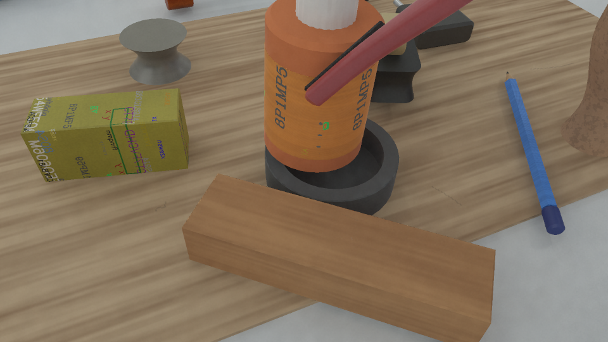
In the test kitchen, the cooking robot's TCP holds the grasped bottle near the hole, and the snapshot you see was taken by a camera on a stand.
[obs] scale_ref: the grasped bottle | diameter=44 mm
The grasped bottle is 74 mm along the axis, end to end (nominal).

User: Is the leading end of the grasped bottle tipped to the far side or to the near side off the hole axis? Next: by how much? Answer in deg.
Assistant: far side, 0.5°
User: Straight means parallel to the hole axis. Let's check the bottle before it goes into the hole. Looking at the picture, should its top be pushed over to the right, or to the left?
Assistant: Left
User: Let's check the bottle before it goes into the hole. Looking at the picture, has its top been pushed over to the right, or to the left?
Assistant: Right
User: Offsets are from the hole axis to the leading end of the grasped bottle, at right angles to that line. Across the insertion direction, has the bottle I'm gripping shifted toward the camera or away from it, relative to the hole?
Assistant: It has shifted away from the camera.
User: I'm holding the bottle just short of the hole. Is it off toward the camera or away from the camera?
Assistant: It's off away from the camera.
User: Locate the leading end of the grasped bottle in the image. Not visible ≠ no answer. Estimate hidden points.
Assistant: (312, 140)
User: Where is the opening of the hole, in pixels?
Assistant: (331, 150)
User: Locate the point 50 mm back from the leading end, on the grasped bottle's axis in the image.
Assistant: (322, 43)
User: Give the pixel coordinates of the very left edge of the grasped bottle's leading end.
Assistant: (268, 136)
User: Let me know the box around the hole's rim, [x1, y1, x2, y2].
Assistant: [279, 117, 383, 188]
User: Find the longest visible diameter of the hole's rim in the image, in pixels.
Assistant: 104 px
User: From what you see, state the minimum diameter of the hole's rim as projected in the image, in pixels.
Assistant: 70 px
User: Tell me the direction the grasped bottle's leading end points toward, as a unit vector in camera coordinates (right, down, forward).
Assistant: [-0.06, 0.70, 0.71]
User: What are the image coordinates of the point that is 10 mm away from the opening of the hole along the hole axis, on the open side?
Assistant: (333, 133)
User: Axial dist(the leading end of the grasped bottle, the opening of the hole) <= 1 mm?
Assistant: yes
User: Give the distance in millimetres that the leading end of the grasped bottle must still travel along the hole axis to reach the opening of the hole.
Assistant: 1.0 mm
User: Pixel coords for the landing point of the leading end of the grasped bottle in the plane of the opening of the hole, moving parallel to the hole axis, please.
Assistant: (312, 142)
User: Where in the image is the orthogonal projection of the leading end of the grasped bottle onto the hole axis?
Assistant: (332, 148)
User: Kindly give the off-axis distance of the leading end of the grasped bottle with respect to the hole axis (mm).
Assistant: 10.2 mm
